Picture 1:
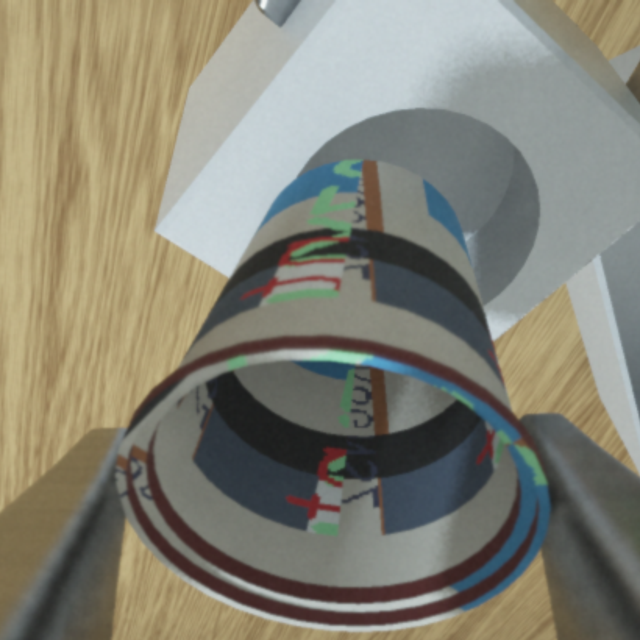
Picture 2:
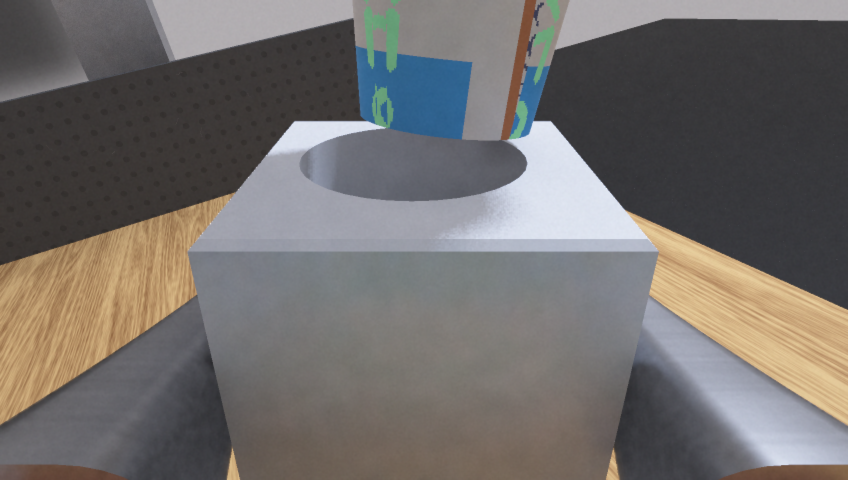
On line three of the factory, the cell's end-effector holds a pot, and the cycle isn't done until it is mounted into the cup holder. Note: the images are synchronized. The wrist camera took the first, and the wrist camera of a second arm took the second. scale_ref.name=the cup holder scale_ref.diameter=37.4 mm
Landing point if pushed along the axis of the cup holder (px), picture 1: (359, 235)
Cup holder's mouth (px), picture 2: (413, 157)
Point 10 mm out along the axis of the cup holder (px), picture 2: (413, 96)
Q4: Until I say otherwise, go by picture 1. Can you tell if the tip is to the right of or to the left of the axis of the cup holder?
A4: Left
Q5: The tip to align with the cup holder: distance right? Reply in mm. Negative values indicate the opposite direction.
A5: 7.4
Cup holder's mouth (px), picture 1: (410, 231)
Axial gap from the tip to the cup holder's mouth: 4.7 mm
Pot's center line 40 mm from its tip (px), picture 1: (334, 463)
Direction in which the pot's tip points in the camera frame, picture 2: [-0.09, 0.92, 0.38]
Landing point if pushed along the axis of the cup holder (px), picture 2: (444, 147)
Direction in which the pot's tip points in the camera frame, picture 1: [0.11, -0.66, 0.74]
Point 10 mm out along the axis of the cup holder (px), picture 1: (417, 270)
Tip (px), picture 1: (361, 253)
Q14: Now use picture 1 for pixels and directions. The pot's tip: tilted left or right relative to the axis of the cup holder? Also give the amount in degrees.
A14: Right, 7 deg
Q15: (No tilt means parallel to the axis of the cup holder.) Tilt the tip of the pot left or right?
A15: Left
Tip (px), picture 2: (445, 121)
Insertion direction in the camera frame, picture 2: [0.00, 0.89, 0.46]
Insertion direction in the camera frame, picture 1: [-0.02, -0.66, 0.75]
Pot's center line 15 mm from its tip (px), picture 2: (455, 27)
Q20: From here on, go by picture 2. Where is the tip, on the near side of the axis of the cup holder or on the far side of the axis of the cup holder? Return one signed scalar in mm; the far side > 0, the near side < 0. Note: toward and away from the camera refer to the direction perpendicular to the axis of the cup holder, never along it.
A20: 5.3
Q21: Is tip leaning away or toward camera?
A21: toward
